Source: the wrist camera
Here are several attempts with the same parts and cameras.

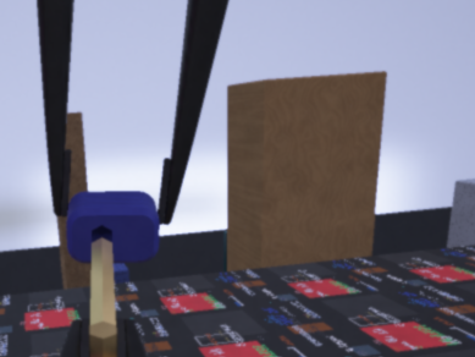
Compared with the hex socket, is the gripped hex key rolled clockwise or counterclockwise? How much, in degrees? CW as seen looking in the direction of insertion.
0°
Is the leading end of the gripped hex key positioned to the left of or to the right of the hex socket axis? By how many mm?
0.0 mm
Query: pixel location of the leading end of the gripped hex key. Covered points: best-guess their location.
(102, 247)
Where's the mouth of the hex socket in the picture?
(101, 235)

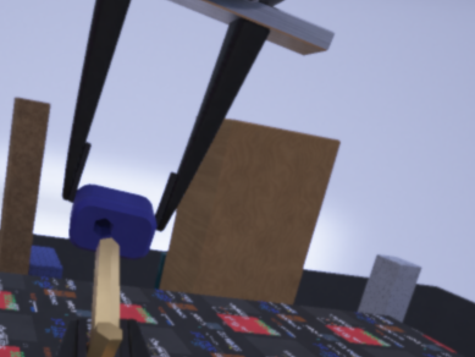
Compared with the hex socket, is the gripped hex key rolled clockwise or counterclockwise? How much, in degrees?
6° clockwise
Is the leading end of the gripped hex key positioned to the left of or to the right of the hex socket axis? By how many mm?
1.4 mm right
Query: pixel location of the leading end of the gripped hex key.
(107, 247)
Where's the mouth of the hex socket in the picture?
(103, 227)

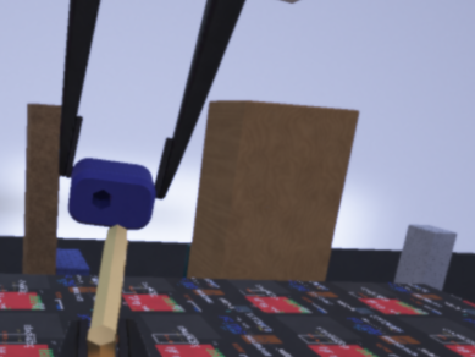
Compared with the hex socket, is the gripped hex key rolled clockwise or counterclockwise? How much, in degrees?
9° counterclockwise
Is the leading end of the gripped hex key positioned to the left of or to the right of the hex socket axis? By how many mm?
4.6 mm right
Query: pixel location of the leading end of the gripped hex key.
(117, 234)
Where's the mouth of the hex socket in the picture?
(101, 199)
